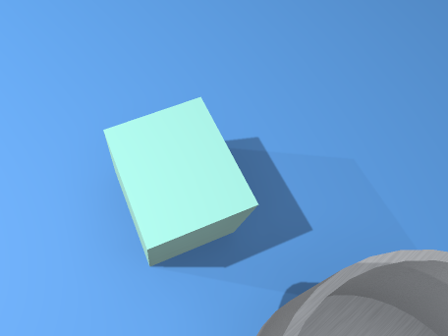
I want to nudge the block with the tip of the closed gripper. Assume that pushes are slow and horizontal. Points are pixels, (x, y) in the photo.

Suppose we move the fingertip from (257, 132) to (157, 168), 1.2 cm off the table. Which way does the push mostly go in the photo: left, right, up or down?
left

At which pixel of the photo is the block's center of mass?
(174, 185)

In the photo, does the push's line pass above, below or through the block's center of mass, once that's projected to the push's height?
Above it

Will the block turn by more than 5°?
Yes.
